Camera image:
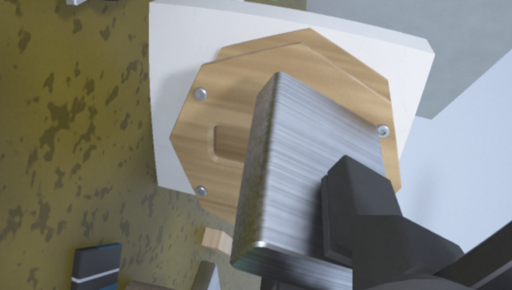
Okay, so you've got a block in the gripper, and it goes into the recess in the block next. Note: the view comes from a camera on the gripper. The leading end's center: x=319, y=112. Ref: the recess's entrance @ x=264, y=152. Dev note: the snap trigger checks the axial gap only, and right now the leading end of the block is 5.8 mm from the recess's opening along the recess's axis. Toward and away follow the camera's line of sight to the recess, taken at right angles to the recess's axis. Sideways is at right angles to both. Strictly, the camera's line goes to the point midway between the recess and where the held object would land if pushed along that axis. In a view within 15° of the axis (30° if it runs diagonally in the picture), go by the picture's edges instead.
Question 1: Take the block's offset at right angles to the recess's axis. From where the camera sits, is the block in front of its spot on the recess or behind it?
in front

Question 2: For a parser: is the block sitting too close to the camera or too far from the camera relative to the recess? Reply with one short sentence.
It is too close to the camera.

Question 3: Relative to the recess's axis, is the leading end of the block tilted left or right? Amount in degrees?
Left, 11°

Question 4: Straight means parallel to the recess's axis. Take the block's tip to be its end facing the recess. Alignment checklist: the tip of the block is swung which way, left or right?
left

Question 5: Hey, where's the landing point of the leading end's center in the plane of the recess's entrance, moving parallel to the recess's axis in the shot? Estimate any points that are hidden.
x=321, y=105

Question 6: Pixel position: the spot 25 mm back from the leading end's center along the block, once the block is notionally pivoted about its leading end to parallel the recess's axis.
x=309, y=151

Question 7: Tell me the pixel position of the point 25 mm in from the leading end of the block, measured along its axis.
x=320, y=167

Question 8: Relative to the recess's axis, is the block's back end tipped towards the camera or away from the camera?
Away

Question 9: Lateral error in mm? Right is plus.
14 mm

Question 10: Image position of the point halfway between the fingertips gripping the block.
x=325, y=209

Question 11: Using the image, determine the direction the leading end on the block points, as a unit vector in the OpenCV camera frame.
[-0.03, -0.74, 0.67]

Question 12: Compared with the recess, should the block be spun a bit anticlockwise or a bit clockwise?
anticlockwise
